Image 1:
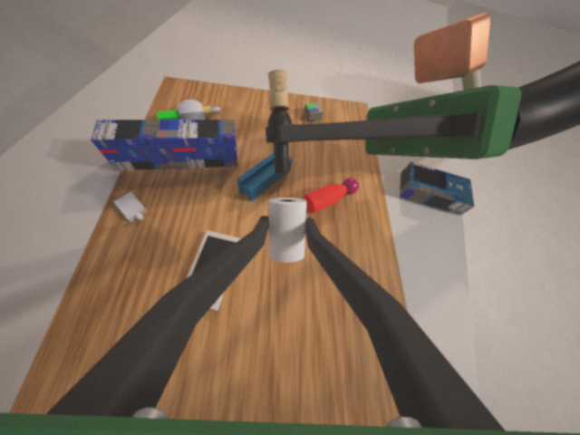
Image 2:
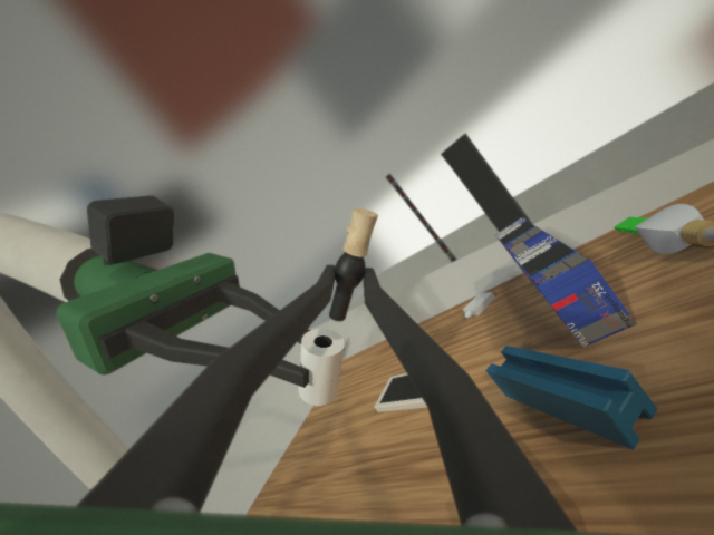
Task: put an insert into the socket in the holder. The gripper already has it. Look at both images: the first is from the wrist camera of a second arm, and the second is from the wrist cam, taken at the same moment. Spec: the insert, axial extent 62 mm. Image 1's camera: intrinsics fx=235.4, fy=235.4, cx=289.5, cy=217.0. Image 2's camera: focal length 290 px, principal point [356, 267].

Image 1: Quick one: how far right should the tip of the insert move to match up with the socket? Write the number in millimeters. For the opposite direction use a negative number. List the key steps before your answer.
Tip at [282, 173], socket at [287, 200]
Gap along the axis ≈ 17.5 mm
Pushed straight in, it lands at [281, 199]
Its miss has a component of 5.6 px left
Scale that way ≈ 1.49 px/mm
Offset = 5.6 / 1.49 = 3.8 mm
So: 3.8

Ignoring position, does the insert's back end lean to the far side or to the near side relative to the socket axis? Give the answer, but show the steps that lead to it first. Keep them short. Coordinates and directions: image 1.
If it were straight, the insert would be seen about 88° from end-on
It's seen about 94° from end-on
Its back end leans 94 - 88 = 6° to the far side, so its tip points to the near side
So: far side

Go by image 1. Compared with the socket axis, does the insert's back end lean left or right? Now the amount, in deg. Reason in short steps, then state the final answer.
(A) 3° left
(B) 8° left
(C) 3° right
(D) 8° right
Tip at [282, 173]
50 mm back along its center line: [278, 93]
If it were straight, that would be at [283, 90]
The difference has a component of 4.5 px left
At about 1.6 px/mm, that's 4.5 / 1.6 = 2.8 mm
Its back end leans asin(2.8 / 50) = 3° that way, so its tip points right
So: A

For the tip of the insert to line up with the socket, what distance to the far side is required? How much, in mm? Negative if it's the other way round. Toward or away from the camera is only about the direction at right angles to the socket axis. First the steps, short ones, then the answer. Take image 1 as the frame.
Image 1: tip at [282, 173], socket at [287, 200]
Image 2: tip at [337, 316], socket at [323, 341]
Let g be the gap along the axis, d the offset away from image 1's camera, and s the offset to the right in image 1
s ≈ -3.7 mm
In image 1 it looks 18.1 mm out along the axis: 0.99 g + 0.15 d = 18.1
In image 2 it looks 6.3 mm across the axis (right is positive): 0.89 d - 0.46 s = 6.3
Solving: g = 17.5 mm, d = 5.2 mm
So: -5.2
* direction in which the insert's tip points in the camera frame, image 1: [0.04, 0.99, 0.12]
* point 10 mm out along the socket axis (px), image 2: [324, 327]
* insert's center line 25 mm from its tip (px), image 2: [347, 278]
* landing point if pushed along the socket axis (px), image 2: [334, 341]
